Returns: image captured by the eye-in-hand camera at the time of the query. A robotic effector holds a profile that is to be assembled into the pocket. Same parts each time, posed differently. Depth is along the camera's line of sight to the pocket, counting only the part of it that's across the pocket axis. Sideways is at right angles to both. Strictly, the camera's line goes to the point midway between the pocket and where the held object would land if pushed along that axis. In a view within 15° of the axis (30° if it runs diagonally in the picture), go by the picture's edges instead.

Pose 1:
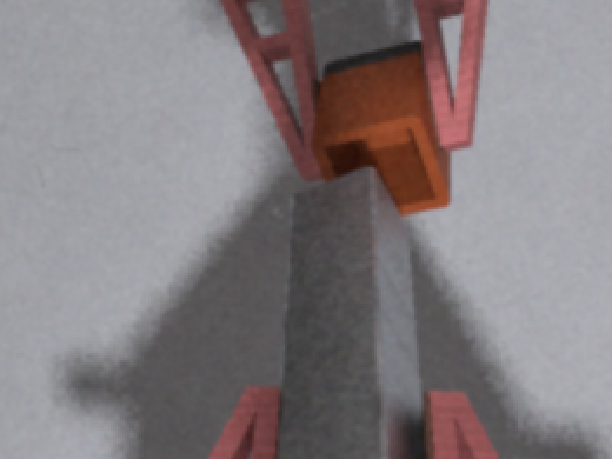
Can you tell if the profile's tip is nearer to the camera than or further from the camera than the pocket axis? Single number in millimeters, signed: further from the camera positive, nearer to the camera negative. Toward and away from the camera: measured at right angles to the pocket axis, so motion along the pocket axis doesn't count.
-0.8
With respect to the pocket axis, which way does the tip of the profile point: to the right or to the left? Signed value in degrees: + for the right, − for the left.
-5
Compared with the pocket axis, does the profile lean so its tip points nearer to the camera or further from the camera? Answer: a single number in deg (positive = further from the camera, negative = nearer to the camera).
2
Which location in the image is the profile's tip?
[349, 214]
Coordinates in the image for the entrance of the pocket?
[380, 173]
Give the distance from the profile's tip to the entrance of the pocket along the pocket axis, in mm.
13.4

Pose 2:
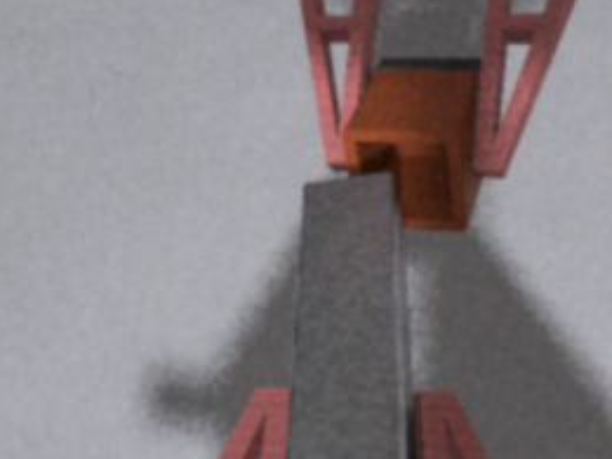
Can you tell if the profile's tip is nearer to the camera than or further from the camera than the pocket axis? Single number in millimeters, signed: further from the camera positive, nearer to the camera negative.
2.6
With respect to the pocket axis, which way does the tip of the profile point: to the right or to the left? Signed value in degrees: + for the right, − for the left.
-14
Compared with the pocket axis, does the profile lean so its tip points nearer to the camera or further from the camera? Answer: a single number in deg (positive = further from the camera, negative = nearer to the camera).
5
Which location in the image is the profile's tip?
[354, 214]
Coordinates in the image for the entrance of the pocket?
[405, 181]
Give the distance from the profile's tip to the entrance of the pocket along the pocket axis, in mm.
10.3

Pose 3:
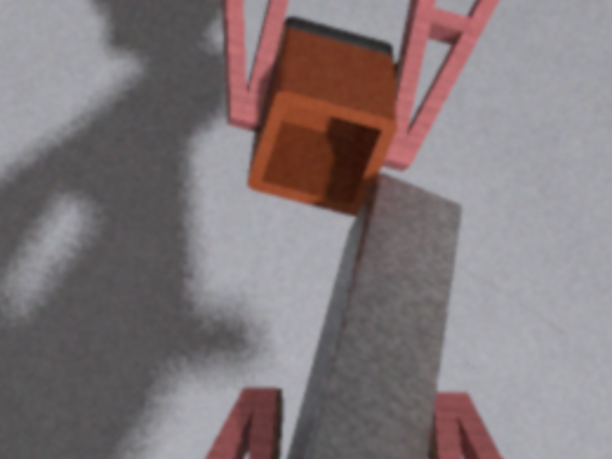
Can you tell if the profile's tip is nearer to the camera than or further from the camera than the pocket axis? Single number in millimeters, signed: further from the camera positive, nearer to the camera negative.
12.1
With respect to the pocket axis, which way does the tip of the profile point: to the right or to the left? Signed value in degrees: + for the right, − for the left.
9
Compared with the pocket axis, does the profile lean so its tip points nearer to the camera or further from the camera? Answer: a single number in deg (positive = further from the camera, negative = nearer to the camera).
1
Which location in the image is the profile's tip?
[403, 222]
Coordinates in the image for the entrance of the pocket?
[320, 156]
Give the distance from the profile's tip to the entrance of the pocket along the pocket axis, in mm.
1.5

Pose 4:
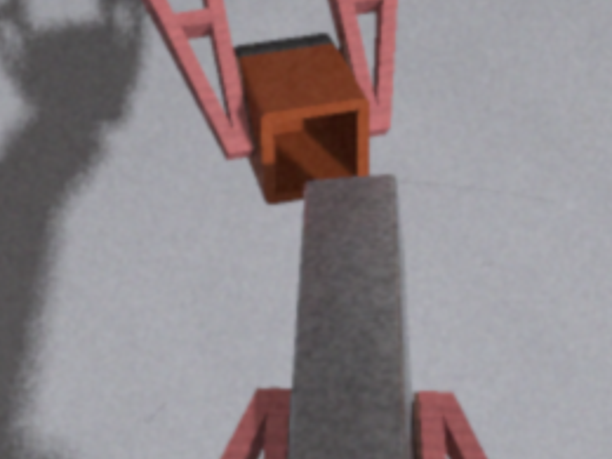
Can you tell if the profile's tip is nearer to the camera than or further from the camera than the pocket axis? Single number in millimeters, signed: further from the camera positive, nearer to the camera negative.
-1.0
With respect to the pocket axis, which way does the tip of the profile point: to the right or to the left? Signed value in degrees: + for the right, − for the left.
16
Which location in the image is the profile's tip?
[354, 214]
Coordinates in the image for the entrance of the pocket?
[316, 152]
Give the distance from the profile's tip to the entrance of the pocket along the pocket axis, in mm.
21.3

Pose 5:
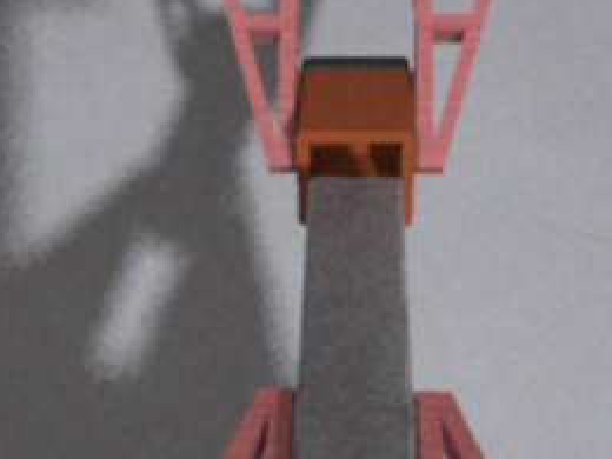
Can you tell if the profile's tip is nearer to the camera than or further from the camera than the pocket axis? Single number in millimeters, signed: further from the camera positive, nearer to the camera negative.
0.0
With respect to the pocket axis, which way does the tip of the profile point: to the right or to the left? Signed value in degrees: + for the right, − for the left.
0
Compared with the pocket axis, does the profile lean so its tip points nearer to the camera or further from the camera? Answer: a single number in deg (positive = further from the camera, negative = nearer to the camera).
0
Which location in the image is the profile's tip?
[355, 214]
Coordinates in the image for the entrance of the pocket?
[355, 180]
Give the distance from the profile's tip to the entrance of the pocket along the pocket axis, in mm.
9.7

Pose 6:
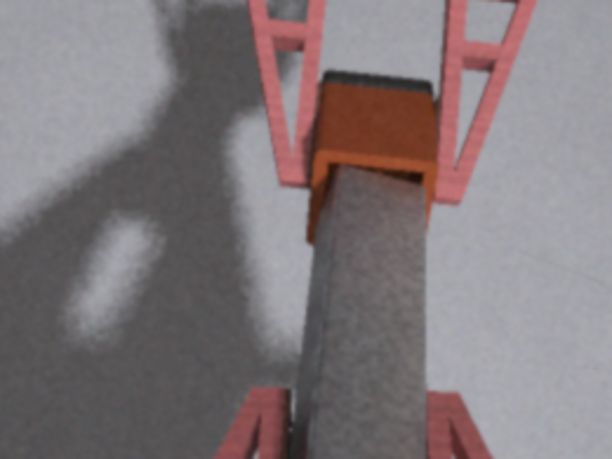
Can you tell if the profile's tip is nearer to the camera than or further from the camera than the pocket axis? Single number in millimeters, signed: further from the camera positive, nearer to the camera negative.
0.1
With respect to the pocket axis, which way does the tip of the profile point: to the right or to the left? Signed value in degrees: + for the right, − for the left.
2
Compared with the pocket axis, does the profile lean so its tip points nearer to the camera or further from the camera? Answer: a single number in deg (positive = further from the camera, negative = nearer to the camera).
-1
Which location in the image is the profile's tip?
[370, 210]
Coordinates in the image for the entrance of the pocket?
[370, 205]
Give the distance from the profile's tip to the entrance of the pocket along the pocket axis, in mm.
1.2

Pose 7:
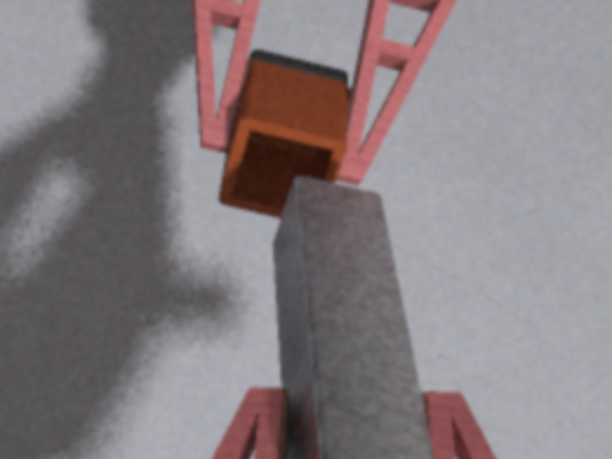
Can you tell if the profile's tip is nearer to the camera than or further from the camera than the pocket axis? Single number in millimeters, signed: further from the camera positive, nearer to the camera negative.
-5.4
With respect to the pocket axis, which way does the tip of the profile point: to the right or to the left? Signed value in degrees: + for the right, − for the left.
-5
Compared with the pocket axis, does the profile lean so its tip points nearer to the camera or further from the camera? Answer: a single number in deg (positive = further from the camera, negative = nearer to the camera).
2
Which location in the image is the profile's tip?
[326, 221]
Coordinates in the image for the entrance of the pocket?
[281, 174]
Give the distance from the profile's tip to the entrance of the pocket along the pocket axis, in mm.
20.4

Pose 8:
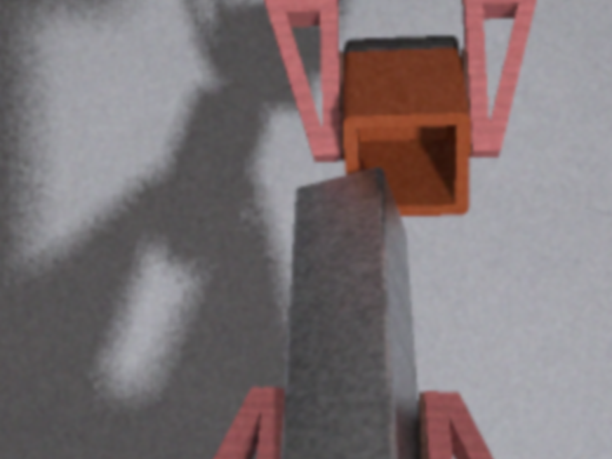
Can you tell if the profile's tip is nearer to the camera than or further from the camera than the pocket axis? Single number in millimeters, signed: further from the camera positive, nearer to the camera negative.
7.8
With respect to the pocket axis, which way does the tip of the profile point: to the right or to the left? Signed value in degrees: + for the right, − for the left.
0
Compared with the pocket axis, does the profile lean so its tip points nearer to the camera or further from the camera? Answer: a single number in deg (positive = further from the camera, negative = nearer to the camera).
0
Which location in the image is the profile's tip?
[351, 212]
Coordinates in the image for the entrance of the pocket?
[407, 167]
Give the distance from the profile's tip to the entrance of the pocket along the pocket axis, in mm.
1.5
